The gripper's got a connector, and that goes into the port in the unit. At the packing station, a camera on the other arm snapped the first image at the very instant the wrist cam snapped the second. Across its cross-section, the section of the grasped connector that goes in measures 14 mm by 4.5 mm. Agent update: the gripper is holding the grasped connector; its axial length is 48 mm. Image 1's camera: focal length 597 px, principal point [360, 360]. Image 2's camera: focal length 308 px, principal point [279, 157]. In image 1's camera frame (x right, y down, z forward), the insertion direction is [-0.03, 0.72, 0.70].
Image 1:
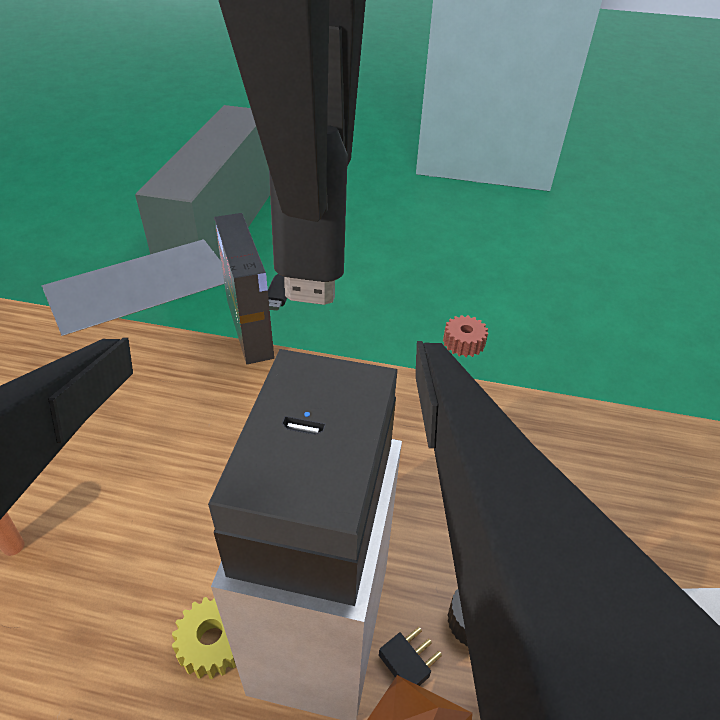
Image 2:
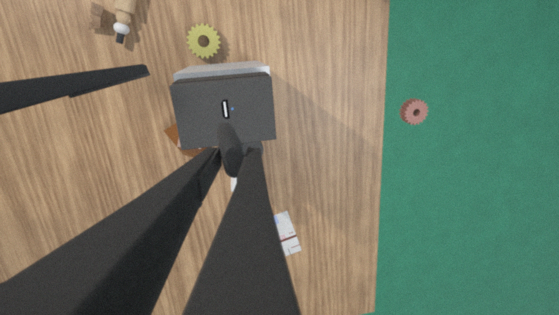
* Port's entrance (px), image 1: [303, 425]
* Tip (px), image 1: [309, 298]
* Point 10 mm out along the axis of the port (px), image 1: [301, 407]
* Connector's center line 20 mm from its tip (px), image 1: [308, 234]
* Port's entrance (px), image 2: [225, 109]
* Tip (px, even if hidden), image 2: [225, 135]
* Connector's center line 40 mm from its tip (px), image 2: [233, 157]
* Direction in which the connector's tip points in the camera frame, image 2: [-0.26, -0.31, 0.91]
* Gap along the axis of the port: 58.0 mm
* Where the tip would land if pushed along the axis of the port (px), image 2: [225, 115]
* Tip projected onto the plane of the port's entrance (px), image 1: [314, 428]
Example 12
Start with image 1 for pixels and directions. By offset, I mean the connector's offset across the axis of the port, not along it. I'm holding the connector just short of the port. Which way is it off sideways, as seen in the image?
Right.
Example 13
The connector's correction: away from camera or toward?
Away from the camera.
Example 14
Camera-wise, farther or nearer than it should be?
Nearer
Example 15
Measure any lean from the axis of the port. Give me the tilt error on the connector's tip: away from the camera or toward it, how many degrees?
Toward the camera, 6°
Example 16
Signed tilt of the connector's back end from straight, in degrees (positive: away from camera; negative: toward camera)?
+6°
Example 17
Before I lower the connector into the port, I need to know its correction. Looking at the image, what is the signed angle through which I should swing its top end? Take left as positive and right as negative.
2°
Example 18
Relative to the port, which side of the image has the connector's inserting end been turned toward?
Left
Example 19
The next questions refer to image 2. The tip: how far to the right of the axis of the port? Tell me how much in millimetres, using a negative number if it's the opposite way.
0.2
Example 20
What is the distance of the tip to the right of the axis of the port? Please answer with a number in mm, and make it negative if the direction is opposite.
0.2
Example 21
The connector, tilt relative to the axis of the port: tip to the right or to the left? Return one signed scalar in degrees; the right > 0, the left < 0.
-6
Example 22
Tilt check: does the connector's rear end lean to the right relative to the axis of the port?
Yes
